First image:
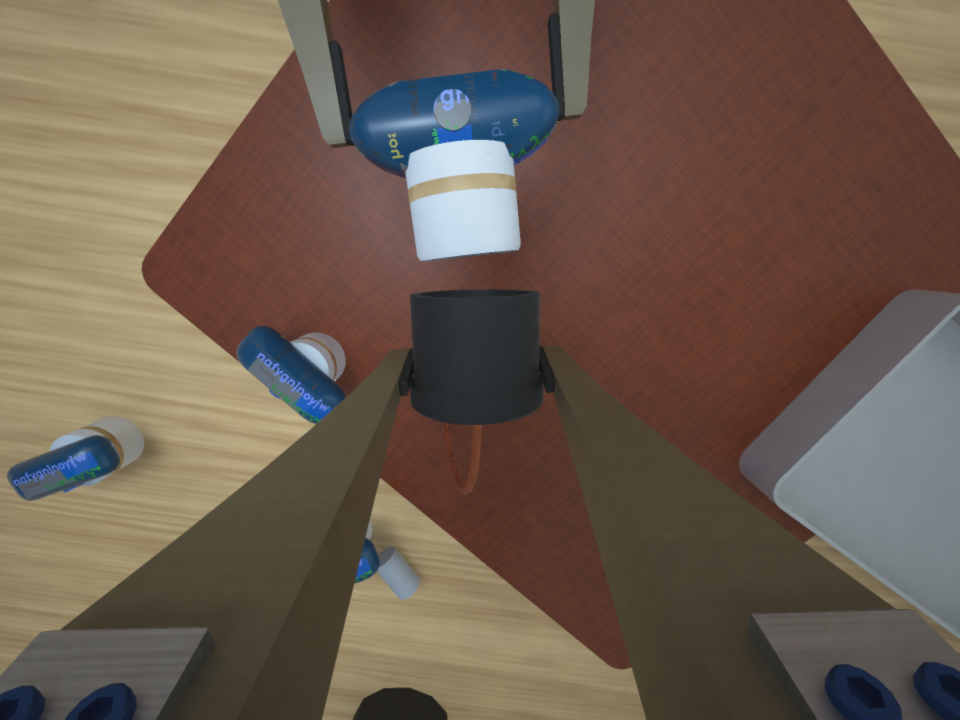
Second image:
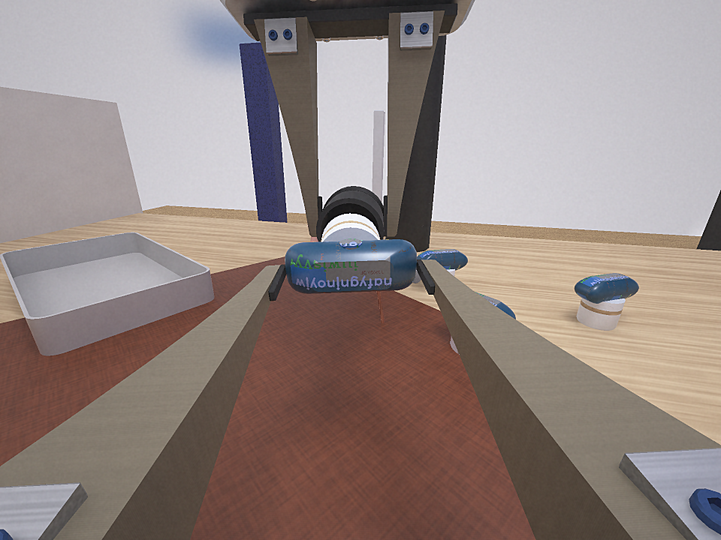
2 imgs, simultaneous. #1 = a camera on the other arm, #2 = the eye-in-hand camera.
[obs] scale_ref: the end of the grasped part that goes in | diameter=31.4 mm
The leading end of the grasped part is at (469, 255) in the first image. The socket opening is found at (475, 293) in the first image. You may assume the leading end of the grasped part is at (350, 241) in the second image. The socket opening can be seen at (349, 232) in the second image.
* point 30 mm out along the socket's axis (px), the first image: (472, 188)
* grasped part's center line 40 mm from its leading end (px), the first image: (453, 111)
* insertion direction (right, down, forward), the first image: [0.02, 0.98, 0.22]
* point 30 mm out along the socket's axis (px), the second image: (344, 249)
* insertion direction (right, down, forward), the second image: [0.06, -0.40, 0.92]
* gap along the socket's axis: 11.2 mm
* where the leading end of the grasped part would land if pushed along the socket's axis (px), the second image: (352, 235)
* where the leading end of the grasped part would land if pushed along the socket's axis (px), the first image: (470, 292)
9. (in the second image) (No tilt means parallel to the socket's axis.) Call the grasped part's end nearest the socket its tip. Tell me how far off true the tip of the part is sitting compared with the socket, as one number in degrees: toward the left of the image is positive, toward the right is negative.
5°
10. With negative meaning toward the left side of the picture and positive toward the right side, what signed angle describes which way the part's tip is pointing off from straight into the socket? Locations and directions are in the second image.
-5°
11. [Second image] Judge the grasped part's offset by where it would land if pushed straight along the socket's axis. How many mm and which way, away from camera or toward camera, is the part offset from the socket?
1.1 mm away from the camera.
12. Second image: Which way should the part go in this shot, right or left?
It should go left.
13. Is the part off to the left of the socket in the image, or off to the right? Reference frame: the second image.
It's off to the right.
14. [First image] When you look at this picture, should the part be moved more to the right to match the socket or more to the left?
right
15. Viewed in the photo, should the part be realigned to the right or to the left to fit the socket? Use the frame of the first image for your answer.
Right
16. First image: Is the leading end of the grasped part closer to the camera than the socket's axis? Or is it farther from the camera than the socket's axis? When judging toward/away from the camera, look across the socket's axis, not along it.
farther
